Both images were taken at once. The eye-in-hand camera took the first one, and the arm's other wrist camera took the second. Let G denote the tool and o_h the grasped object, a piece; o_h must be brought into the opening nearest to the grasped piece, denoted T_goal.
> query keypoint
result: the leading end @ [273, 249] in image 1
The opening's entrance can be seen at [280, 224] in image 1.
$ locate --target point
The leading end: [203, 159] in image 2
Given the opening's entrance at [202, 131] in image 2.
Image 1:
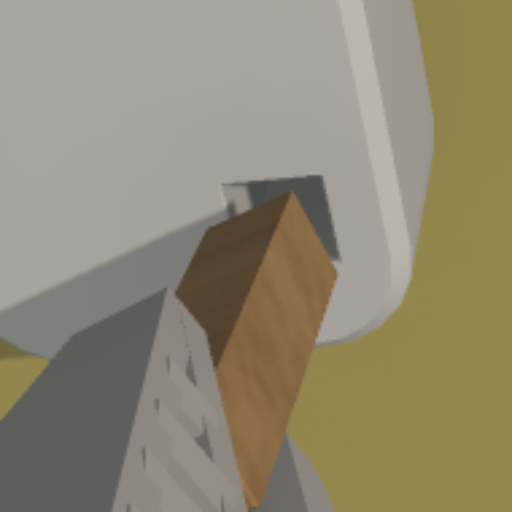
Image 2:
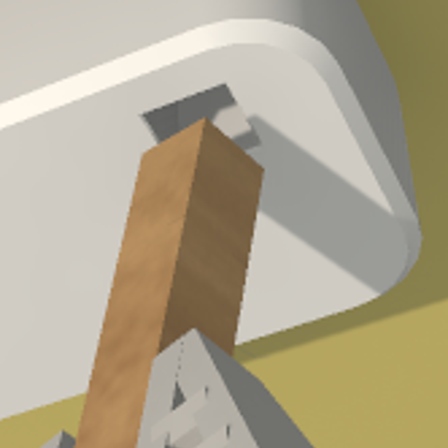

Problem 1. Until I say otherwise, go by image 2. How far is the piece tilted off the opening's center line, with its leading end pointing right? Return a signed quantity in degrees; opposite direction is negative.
10
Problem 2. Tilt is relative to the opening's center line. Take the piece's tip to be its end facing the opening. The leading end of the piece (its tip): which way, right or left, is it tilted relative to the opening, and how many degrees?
Right, 10°
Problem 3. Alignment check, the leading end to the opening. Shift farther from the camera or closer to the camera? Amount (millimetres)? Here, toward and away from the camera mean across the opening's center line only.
0.0 mm
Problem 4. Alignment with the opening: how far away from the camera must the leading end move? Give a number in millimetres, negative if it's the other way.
0.0
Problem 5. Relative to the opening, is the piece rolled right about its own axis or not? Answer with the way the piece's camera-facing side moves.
no
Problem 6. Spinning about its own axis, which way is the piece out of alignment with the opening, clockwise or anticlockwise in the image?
It's out anticlockwise.
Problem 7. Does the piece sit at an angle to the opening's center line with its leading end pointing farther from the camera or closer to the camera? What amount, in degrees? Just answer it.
3° closer
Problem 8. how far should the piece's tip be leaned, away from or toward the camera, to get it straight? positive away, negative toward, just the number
+3°
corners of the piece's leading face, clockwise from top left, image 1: [207, 227], [293, 189], [339, 272], [253, 308]
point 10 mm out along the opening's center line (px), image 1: [259, 299]
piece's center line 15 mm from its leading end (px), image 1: [237, 335]
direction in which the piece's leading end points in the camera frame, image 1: [0.20, -0.42, 0.89]
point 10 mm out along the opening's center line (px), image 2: [206, 213]
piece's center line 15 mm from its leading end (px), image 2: [176, 294]
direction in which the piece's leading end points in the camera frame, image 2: [0.17, -0.78, 0.61]
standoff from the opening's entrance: 3.5 mm
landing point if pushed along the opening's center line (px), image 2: [202, 131]
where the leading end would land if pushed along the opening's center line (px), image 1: [280, 224]
